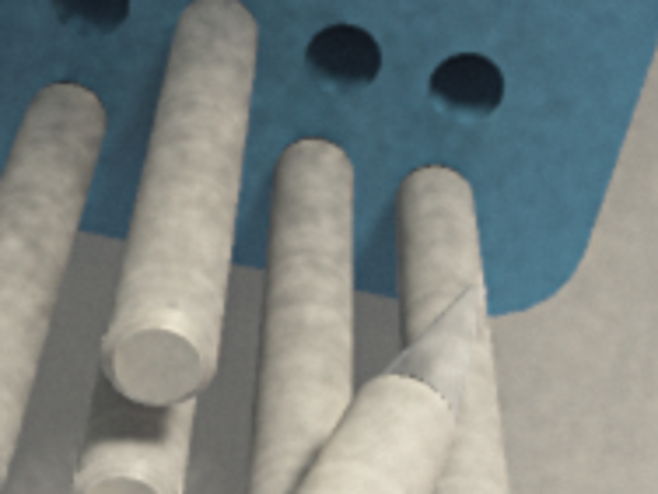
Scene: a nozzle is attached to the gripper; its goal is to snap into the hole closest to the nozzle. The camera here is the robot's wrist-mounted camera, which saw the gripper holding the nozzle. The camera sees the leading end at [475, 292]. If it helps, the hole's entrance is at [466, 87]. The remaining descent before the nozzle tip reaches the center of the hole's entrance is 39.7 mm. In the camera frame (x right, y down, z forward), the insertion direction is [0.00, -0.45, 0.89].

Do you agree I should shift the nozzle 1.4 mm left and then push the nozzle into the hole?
No. That move goes the wrong way. Tilt the nozzle's back end 18° right and 3° farther from the camera, pivoting on its leading end. Move the nozzle 1.4 mm right. Then push it straight in.
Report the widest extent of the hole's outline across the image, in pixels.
77
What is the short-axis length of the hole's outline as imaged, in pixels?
70
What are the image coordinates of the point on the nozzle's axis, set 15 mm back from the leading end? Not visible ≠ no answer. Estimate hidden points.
[421, 390]
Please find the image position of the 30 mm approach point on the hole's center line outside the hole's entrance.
[485, 232]
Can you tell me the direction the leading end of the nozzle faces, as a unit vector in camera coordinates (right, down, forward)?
[0.32, -0.43, 0.85]
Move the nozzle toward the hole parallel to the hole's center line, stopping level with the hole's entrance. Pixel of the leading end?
[452, 90]
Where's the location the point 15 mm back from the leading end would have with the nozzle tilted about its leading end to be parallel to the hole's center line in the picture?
[487, 396]
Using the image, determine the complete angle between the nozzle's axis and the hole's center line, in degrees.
19
